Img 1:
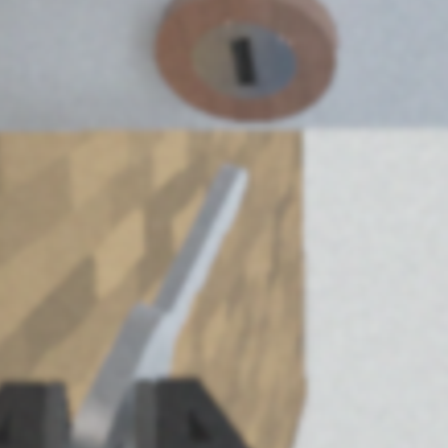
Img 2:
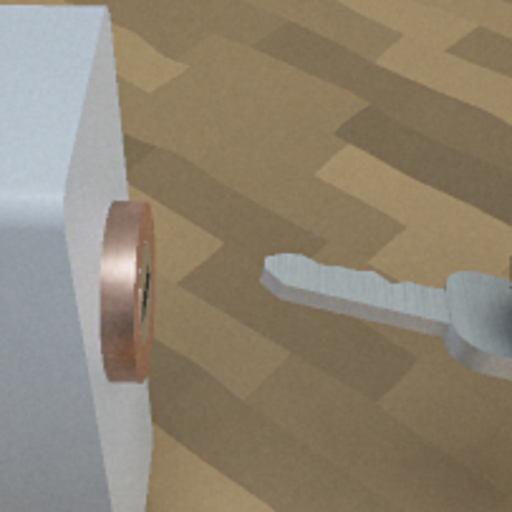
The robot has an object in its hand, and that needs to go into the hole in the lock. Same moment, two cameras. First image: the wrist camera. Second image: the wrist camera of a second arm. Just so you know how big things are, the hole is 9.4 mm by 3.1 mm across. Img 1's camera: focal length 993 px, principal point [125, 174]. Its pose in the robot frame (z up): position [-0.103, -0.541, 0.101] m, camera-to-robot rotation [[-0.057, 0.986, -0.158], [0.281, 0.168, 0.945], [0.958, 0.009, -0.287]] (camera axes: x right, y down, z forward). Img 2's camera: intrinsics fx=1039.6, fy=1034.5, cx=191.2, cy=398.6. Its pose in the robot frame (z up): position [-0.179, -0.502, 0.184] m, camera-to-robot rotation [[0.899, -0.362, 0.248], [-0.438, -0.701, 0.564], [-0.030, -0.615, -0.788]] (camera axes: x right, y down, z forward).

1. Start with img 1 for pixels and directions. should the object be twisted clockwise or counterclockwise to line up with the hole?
counterclockwise
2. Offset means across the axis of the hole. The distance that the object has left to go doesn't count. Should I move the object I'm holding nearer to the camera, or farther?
I should move it nearer.
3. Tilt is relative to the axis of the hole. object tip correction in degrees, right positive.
-13
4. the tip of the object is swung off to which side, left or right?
right
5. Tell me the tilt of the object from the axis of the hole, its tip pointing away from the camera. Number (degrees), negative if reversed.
0
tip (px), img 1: [236, 174]
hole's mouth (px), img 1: [243, 62]
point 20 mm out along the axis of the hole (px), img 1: [225, 168]
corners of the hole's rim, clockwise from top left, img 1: [228, 38], [250, 37], [258, 85], [237, 85]
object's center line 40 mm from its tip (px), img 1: [115, 423]
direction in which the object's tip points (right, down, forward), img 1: [0.41, -0.71, 0.58]
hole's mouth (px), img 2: [145, 293]
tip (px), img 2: [262, 269]
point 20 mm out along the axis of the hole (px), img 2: [285, 297]
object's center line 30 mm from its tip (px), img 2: [460, 316]
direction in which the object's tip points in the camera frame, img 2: [-0.97, -0.22, -0.07]
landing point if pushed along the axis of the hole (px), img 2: [148, 266]
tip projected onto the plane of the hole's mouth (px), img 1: [250, 87]
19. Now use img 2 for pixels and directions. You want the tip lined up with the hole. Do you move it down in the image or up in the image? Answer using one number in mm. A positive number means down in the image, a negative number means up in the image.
+3.9
